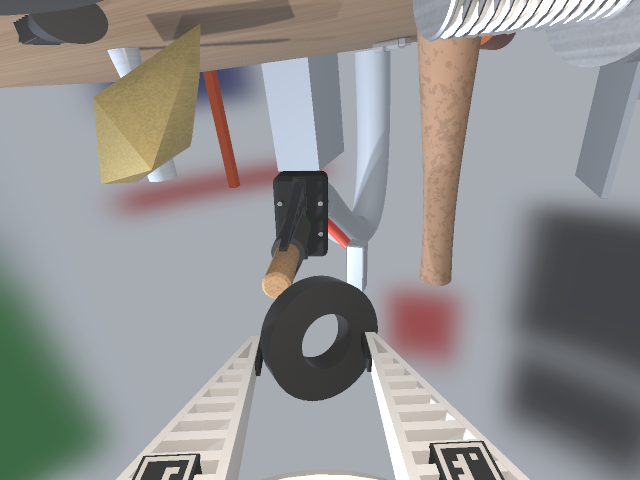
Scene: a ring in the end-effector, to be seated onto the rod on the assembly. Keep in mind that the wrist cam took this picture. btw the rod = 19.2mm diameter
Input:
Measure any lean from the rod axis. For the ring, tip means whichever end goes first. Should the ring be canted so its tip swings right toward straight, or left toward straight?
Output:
Right

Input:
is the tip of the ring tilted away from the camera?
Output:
yes

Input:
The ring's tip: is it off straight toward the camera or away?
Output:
Away, by 19°.

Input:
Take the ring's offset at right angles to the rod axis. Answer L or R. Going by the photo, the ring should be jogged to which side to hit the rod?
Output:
L

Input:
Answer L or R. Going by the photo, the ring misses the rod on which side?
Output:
R
